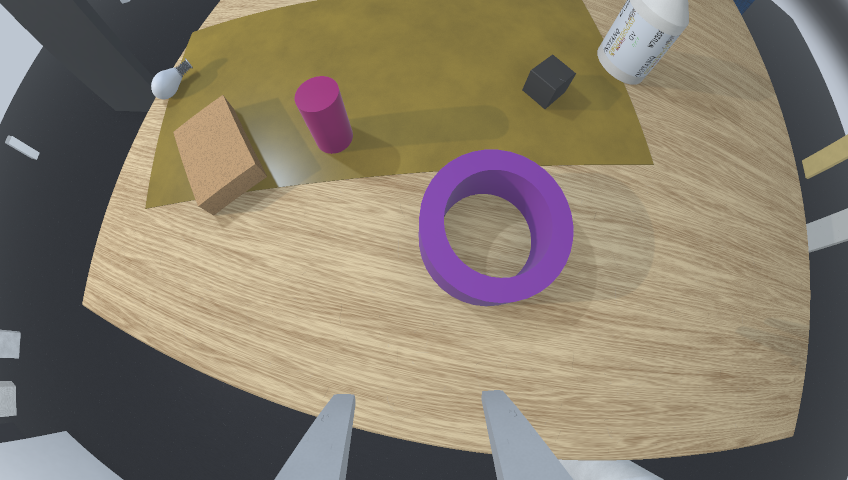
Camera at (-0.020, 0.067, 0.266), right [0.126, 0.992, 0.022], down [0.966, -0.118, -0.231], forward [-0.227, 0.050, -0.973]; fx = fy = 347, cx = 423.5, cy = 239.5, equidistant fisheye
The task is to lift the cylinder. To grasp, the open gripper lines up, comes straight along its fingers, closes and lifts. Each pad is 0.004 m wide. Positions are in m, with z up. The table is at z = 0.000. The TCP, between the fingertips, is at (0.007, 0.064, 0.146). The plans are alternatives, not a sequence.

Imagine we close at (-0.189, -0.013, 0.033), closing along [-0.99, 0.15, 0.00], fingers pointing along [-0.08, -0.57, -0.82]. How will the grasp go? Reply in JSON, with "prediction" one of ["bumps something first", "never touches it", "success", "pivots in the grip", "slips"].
{"prediction": "success"}

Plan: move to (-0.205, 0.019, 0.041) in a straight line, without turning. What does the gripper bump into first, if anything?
The cylinder
